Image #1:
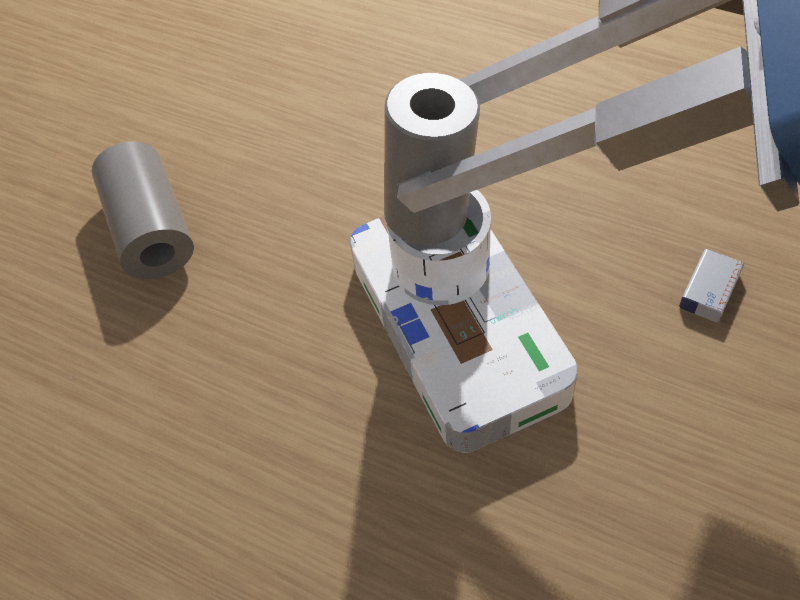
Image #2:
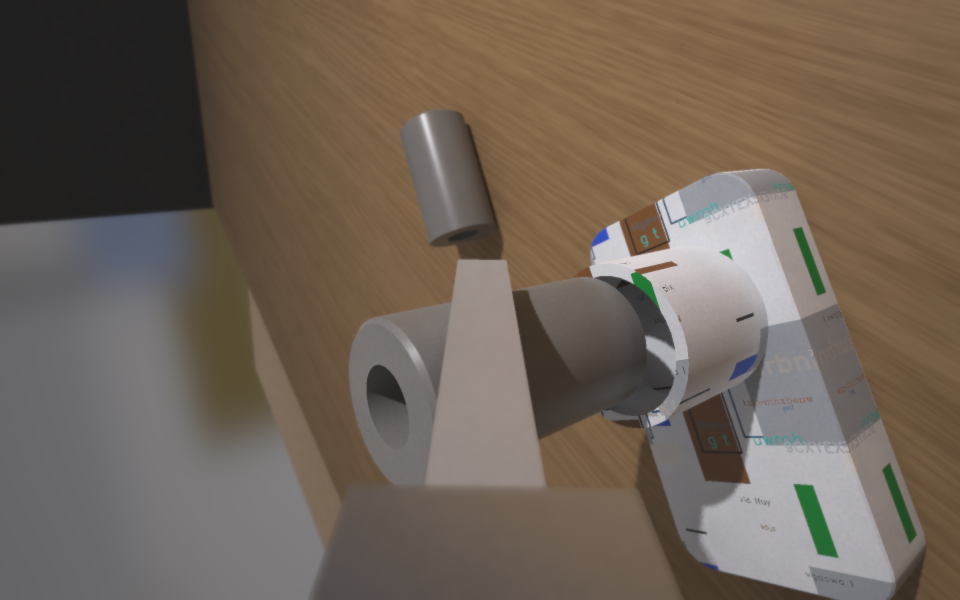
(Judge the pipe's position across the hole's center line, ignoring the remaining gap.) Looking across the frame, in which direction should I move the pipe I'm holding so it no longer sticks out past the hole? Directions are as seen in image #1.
To the right.

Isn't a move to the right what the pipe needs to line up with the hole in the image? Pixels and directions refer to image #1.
Yes

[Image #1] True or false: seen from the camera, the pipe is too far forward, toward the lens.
False

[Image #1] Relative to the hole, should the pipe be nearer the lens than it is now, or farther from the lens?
Nearer

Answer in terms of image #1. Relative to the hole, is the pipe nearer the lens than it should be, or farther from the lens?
Farther

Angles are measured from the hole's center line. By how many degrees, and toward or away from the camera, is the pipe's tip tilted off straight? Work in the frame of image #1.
2 degrees, toward the camera.

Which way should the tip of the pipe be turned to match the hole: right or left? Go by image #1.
Right

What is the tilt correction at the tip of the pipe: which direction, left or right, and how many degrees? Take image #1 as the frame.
Right, 5°

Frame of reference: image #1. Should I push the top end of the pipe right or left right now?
Left
